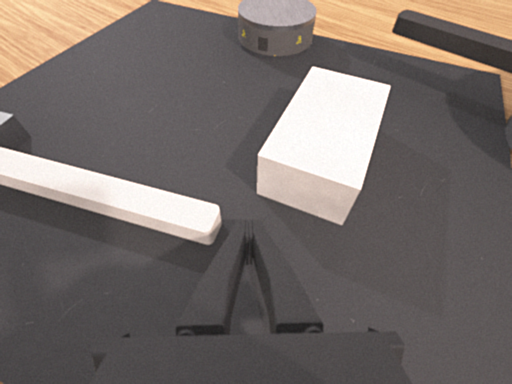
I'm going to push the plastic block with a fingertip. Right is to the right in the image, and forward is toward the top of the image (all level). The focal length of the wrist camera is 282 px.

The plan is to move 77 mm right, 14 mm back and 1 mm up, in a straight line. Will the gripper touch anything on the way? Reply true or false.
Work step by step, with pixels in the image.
Path of the gripper's tip: (249, 232) to (386, 255)
Height above the table: 13 mm to 14 mm
Nothing is in the way.
Answer: false
